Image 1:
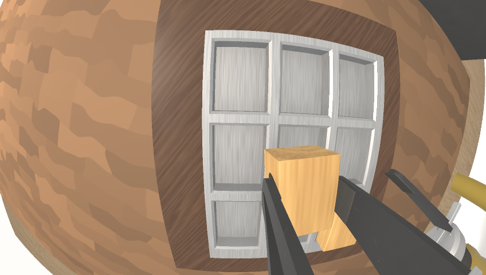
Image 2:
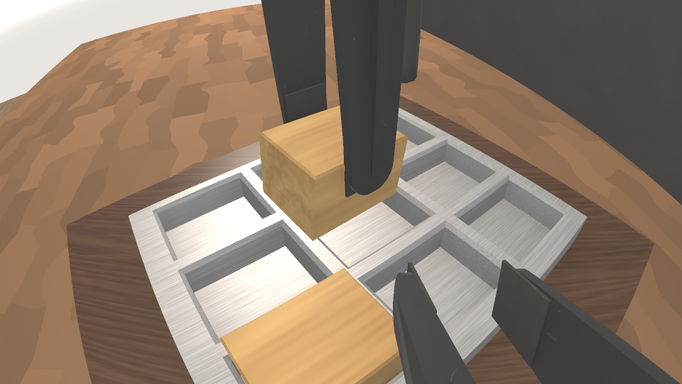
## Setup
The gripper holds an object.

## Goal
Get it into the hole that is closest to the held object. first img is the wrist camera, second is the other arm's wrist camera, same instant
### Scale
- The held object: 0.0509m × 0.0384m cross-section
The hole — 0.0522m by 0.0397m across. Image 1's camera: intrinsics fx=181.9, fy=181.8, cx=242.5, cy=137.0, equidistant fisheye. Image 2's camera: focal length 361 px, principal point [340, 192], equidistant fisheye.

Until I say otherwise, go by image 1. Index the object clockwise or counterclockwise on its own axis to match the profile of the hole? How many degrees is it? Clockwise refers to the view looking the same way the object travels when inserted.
4 deg clockwise
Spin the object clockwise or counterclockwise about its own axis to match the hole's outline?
clockwise
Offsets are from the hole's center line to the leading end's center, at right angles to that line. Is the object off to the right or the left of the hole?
It's off to the left.
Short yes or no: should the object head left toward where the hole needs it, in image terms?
No
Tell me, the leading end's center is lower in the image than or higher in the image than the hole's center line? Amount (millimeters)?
11.6 mm lower
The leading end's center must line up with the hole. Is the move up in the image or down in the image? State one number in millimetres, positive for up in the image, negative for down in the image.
11.6
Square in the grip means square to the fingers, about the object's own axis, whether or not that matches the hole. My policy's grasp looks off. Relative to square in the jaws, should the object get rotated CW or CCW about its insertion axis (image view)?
CW
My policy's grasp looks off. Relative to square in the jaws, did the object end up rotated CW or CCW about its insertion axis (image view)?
CCW
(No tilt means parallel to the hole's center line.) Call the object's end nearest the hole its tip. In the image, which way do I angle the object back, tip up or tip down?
Tip up
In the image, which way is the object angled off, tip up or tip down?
Tip down
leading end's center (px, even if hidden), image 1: [290, 180]
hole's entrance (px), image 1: [302, 160]
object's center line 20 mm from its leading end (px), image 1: [300, 191]
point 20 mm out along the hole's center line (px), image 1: [312, 169]
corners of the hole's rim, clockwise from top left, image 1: [280, 126], [328, 128], [320, 189], [275, 191]
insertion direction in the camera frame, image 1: [-0.04, -0.18, 0.98]
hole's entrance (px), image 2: [365, 214]
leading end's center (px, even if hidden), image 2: [330, 194]
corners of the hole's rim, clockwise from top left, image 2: [298, 214], [378, 175], [431, 213], [348, 264]
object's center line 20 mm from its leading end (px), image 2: [332, 159]
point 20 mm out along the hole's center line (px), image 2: [367, 181]
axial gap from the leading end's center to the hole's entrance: 10.6 mm
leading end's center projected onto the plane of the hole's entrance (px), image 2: [330, 210]
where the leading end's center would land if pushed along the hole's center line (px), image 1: [286, 175]
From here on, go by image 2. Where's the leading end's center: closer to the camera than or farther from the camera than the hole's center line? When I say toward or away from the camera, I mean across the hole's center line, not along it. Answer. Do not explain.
farther
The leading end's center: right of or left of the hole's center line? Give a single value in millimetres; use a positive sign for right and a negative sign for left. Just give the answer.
-17.1
